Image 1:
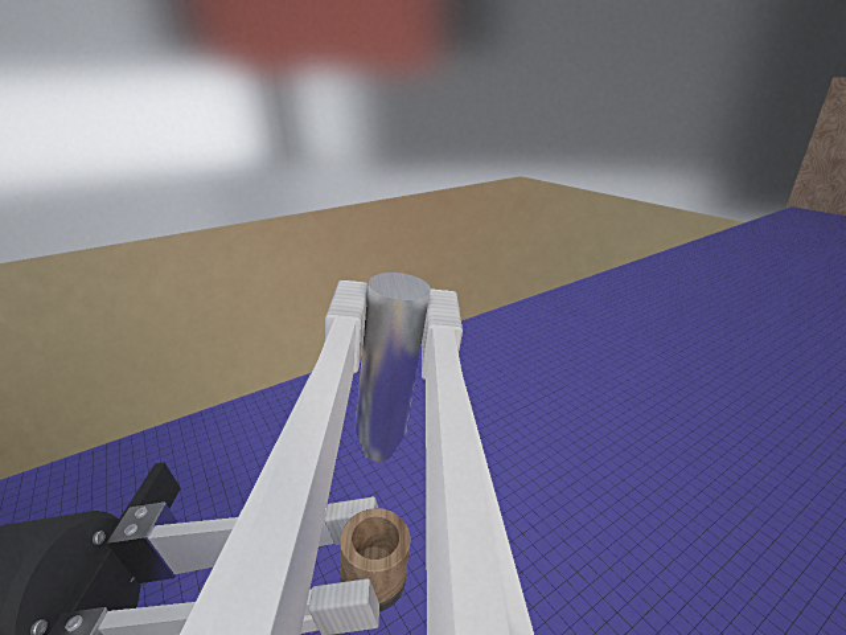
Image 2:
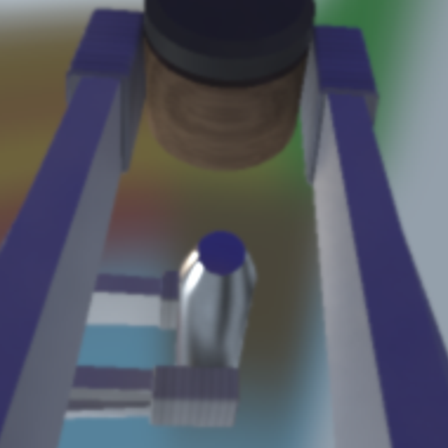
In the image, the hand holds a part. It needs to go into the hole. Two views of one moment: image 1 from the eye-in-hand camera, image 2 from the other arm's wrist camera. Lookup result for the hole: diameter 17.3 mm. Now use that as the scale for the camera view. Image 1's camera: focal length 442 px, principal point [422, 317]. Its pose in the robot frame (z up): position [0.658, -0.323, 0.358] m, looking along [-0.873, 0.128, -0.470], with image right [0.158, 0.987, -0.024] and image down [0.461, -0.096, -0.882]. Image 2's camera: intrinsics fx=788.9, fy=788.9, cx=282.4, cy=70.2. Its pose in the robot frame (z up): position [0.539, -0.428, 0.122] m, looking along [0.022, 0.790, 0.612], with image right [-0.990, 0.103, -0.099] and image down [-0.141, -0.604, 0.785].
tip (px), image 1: [378, 449]
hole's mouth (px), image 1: [375, 537]
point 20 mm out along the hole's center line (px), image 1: [377, 499]
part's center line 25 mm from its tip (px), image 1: [386, 388]
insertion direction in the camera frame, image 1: [-0.09, 0.88, 0.47]
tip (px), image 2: [221, 252]
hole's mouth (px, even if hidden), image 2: [222, 113]
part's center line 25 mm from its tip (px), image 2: [214, 306]
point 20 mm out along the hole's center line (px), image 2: [217, 184]
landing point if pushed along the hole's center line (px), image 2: [232, 118]
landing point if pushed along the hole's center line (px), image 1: [373, 532]
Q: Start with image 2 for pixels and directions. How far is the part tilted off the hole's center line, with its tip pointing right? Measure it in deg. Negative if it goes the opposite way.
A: 1
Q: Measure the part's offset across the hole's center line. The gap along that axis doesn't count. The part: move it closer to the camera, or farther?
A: Farther
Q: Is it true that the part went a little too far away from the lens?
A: No
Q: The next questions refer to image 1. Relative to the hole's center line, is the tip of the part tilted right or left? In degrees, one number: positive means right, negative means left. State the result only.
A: -3
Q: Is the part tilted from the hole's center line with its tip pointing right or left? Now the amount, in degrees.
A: left, 3°
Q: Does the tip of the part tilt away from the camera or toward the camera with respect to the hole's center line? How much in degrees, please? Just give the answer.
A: away, 1°
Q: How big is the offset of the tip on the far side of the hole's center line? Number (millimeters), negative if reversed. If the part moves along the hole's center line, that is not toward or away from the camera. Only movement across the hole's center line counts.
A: 1.7
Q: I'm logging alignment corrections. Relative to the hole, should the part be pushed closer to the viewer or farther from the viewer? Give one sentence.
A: It should be pushed closer to the viewer.
